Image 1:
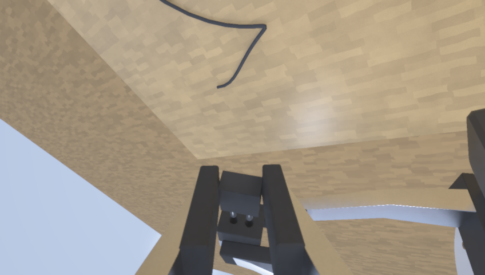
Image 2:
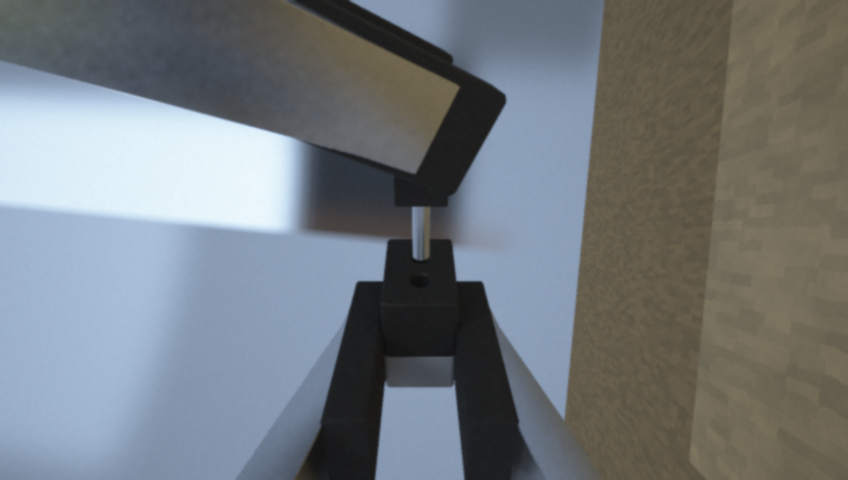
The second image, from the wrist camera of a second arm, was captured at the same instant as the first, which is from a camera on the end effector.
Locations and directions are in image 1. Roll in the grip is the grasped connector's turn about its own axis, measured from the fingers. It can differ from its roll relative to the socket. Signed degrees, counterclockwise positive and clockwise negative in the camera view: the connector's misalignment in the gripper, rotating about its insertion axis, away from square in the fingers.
-13°
